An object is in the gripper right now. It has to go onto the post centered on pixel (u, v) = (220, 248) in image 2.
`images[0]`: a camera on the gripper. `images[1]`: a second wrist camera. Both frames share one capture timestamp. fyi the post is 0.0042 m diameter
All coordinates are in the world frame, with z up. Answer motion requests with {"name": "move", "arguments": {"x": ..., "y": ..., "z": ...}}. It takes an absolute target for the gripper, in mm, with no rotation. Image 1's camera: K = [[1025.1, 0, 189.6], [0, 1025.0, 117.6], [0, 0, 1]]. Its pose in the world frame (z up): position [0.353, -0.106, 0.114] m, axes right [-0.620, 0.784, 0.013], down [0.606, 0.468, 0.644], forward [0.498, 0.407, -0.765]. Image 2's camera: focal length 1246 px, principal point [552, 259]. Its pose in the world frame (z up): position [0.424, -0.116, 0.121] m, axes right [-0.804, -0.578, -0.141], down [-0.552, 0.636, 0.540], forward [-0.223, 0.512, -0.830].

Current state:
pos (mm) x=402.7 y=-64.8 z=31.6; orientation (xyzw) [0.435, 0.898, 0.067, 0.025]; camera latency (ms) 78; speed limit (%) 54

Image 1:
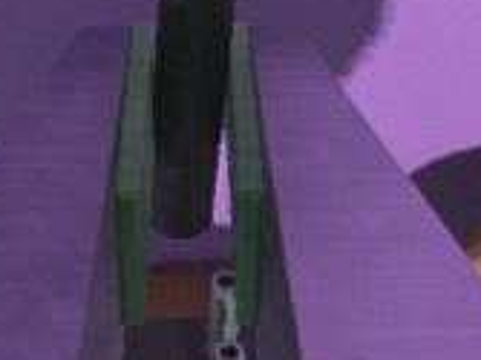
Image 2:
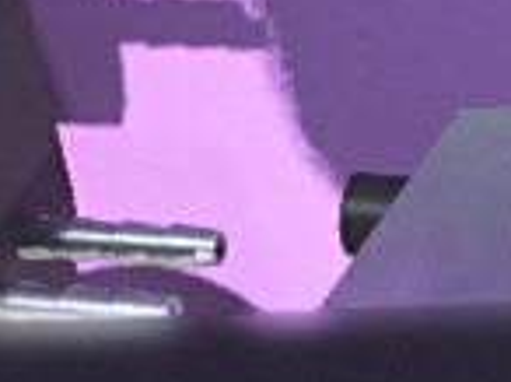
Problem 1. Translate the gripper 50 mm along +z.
{"name": "move", "arguments": {"x": 402.7, "y": -64.8, "z": 81.6}}
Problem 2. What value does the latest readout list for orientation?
[0.435, 0.898, 0.067, 0.025]
